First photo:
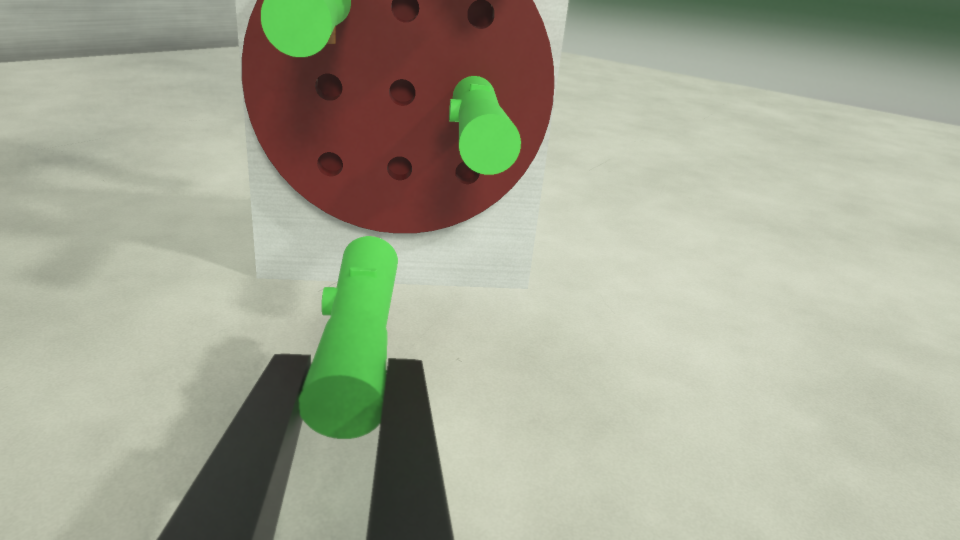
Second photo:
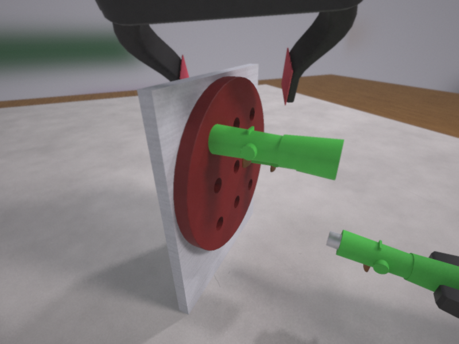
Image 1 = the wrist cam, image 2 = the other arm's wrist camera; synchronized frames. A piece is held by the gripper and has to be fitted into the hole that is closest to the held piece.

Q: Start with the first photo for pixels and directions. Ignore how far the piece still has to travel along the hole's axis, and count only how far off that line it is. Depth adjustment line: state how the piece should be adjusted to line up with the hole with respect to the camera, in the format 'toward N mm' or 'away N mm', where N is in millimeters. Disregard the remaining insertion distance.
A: toward 4 mm
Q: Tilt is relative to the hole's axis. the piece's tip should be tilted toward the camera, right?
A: no
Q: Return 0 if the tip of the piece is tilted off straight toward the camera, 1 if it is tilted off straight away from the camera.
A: 0
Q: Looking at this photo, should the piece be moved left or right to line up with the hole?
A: It should be moved right.
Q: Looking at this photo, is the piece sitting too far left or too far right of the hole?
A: It's sitting too far left.
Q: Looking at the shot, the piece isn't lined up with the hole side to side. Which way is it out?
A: Left
